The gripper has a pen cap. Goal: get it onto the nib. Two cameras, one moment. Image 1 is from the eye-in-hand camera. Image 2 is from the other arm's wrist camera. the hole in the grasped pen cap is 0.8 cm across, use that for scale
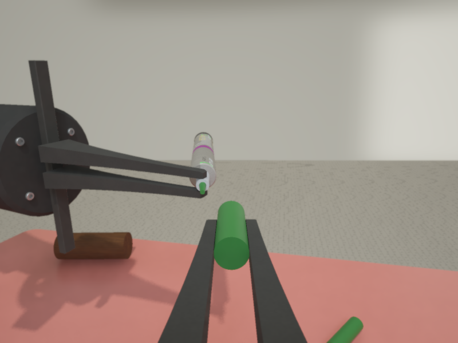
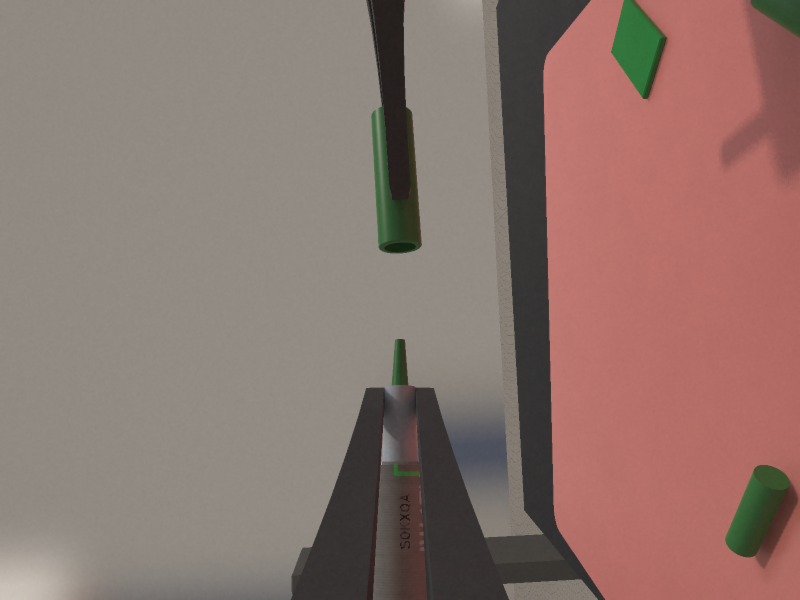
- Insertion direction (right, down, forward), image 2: [0.00, 0.96, -0.28]
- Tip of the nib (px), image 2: (399, 340)
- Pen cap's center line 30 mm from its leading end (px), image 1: (231, 244)
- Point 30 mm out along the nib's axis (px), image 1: (202, 217)
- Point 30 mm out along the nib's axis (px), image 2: (399, 214)
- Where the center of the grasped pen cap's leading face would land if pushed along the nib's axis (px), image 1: (227, 191)
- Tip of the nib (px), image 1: (202, 192)
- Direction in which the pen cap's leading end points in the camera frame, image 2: [0.06, 0.97, -0.22]
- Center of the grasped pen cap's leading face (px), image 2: (400, 247)
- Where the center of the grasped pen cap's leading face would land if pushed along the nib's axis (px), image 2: (400, 350)
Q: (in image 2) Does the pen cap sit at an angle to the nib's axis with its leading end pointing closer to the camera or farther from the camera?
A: Farther
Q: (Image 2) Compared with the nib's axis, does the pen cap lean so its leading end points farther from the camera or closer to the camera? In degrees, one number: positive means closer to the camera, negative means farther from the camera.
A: -4
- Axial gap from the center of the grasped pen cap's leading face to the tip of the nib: 26 mm
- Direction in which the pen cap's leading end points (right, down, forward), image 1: [0.00, -0.22, 0.98]
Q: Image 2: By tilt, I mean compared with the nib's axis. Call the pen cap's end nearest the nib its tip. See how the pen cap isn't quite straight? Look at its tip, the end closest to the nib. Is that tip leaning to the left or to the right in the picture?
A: Right
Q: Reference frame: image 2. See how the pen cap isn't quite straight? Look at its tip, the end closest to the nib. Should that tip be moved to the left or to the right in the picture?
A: Left
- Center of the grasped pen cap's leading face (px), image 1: (231, 213)
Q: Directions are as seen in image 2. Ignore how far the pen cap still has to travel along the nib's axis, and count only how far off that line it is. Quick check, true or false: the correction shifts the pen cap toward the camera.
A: True
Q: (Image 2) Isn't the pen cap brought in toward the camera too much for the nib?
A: No
